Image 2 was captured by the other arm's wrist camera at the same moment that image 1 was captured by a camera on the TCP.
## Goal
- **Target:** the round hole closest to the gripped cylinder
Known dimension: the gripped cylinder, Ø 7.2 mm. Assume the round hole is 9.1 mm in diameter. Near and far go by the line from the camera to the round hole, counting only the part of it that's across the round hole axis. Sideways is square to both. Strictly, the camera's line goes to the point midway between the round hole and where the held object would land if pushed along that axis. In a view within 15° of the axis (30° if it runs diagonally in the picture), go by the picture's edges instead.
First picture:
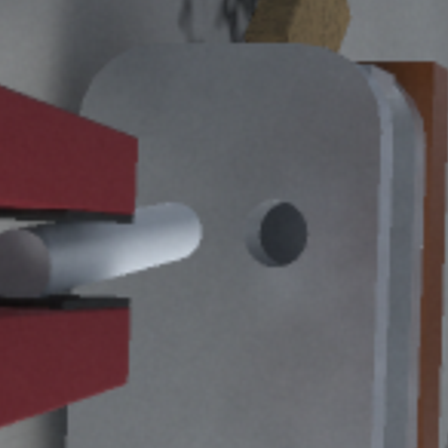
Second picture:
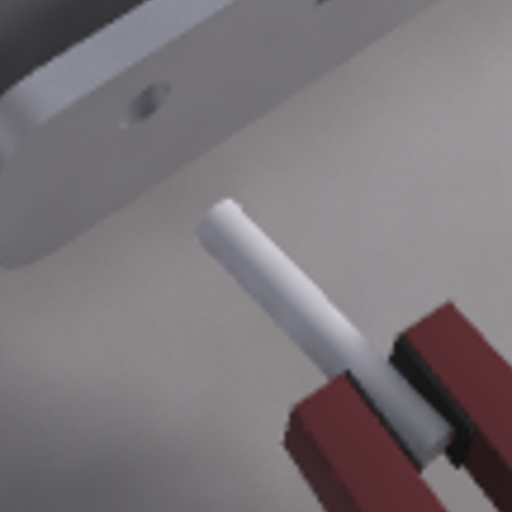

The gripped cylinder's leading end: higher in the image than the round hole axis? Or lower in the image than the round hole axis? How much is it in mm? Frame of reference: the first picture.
0 mm
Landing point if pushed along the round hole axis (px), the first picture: (219, 231)
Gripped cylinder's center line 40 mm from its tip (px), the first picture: (21, 264)

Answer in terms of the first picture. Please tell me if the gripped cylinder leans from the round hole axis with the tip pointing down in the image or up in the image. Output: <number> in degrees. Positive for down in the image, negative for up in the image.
-5

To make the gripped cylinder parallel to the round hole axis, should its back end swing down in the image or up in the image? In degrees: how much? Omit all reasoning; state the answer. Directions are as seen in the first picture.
Up, 5 deg
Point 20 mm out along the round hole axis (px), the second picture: (236, 217)
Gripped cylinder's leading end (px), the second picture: (212, 218)
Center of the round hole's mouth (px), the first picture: (275, 233)
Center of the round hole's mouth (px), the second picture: (145, 104)
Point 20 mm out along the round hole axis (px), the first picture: (222, 232)
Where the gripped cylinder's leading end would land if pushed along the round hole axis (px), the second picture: (143, 131)

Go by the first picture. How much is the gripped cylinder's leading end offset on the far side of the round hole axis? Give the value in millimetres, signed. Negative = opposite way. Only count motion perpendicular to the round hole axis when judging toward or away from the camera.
8

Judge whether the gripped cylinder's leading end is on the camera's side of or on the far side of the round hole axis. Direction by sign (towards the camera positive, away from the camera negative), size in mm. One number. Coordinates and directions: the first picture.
-8

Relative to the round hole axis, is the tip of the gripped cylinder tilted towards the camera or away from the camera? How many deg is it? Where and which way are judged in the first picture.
Away, 1 deg
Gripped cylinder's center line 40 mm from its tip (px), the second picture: (430, 445)
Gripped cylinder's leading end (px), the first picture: (174, 230)
